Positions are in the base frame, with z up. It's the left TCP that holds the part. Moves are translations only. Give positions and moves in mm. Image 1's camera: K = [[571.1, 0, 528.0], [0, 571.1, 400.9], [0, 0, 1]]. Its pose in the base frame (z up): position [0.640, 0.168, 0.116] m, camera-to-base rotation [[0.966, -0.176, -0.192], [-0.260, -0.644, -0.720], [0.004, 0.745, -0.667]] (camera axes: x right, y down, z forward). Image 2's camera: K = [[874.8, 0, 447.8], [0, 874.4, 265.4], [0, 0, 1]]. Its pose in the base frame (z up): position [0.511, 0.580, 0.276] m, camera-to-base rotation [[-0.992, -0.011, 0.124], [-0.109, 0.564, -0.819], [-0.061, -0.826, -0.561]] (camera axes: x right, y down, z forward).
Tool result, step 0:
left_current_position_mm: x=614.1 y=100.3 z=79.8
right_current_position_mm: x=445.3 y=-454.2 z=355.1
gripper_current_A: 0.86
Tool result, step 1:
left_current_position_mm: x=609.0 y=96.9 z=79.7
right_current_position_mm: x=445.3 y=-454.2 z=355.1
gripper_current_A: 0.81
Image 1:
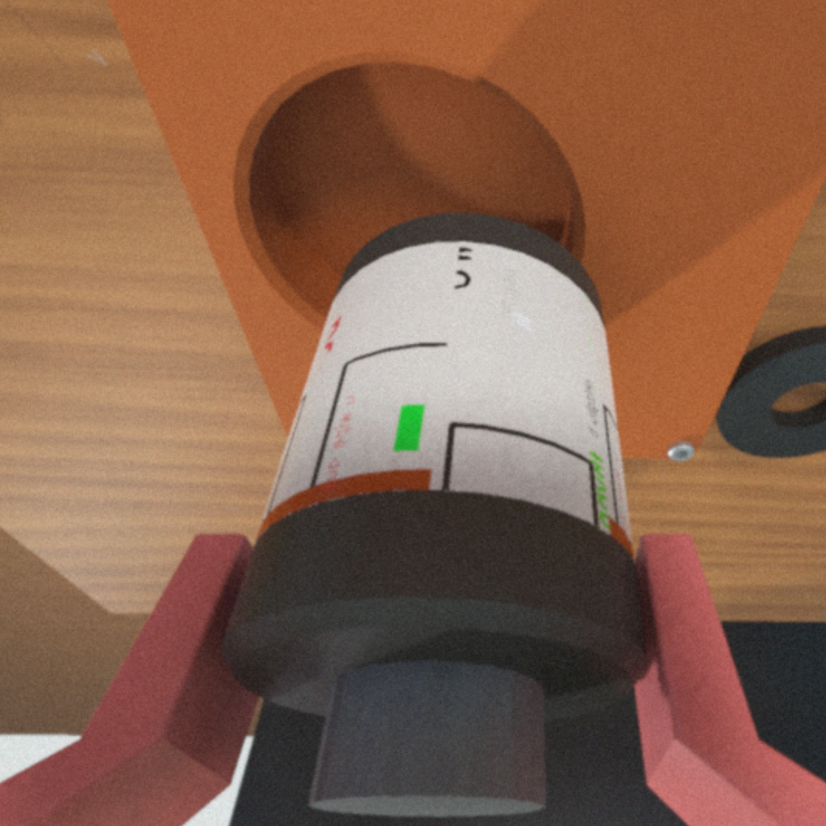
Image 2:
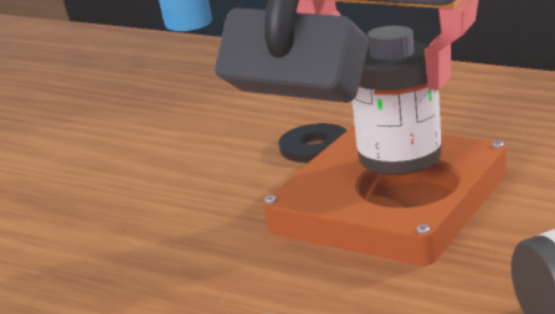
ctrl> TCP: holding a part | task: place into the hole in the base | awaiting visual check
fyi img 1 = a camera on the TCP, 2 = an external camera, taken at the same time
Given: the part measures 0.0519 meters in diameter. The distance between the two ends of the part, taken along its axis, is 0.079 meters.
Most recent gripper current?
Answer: 0.81 A
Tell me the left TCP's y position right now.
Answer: 96.9
